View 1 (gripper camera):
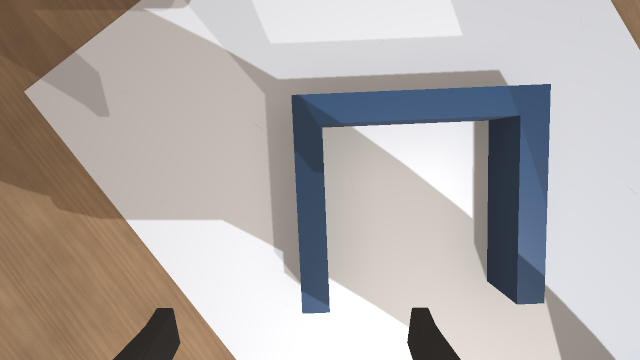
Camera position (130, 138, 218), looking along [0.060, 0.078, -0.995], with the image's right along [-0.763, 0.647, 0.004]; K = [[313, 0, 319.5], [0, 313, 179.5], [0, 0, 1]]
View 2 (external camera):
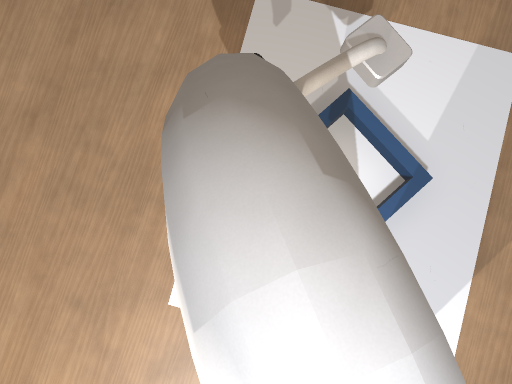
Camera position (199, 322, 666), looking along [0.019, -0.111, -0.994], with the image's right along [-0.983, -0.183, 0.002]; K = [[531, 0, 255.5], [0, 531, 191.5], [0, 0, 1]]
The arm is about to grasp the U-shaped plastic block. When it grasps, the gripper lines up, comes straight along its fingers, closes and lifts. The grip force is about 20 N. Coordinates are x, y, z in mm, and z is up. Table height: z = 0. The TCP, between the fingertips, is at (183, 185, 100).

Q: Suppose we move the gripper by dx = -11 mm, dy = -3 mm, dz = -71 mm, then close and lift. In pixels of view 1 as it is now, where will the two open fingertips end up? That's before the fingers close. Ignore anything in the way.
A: (239, 246) and (387, 246)

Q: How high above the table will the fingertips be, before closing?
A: 29 mm

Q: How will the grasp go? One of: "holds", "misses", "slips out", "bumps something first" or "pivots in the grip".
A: holds
